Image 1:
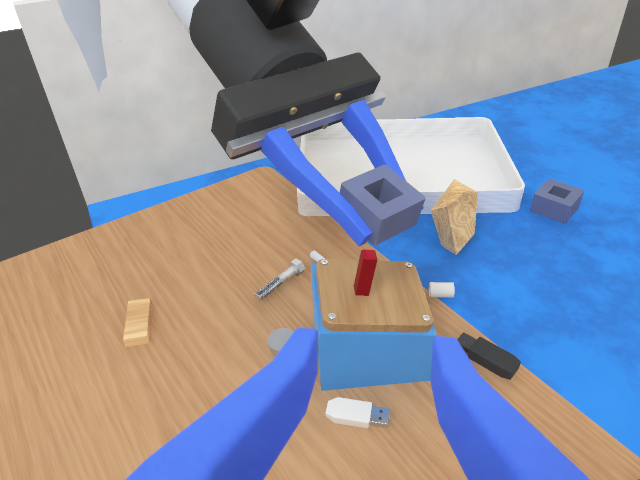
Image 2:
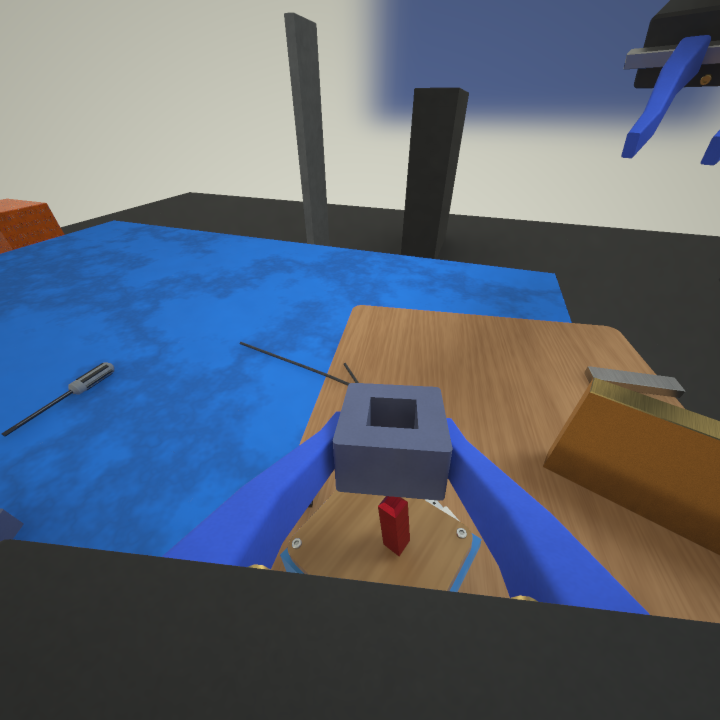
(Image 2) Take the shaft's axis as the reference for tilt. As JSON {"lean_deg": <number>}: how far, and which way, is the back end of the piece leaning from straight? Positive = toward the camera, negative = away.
{"lean_deg": -6}
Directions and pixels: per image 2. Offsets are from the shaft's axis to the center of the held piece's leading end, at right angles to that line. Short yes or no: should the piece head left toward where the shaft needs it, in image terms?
Yes
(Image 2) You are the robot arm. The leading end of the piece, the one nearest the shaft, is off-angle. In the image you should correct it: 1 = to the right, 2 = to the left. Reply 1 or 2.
1
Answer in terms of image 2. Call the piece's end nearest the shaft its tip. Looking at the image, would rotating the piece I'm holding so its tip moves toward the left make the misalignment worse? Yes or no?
Yes
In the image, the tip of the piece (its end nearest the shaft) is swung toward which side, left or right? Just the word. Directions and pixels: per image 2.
left
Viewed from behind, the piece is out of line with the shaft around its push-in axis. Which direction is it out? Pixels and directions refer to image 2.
Counterclockwise
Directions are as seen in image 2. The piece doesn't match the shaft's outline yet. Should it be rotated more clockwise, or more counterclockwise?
It should be rotated more clockwise.
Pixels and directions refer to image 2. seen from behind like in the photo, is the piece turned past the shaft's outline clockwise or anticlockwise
anticlockwise
